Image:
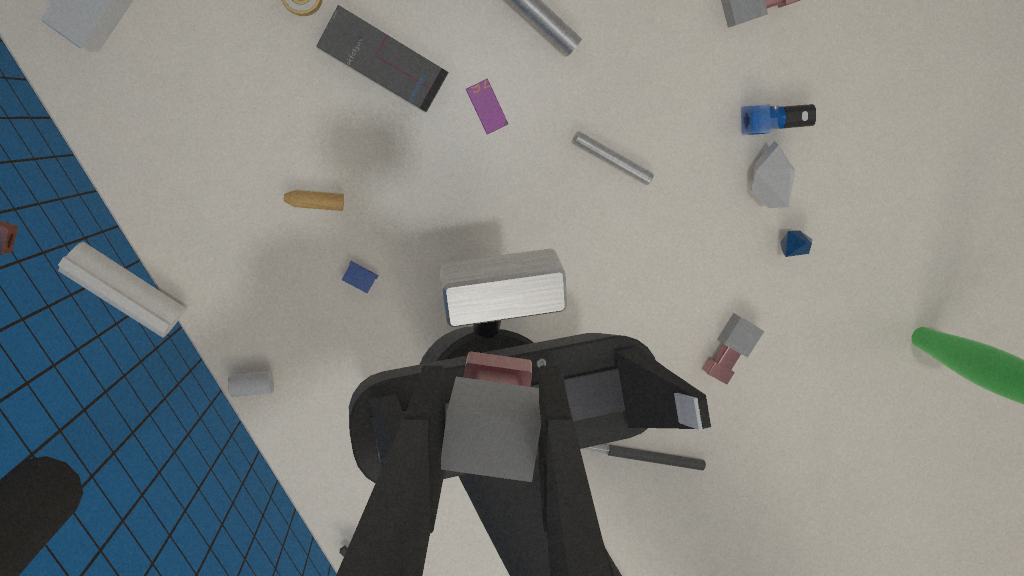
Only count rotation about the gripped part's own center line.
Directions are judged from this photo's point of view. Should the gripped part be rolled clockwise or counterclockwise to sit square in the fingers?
Counterclockwise
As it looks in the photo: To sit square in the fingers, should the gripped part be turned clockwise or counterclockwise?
Counterclockwise
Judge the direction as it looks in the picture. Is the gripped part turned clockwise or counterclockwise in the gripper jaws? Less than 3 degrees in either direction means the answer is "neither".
Clockwise
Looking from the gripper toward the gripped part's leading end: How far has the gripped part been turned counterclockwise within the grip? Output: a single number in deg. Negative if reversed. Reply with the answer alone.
-8
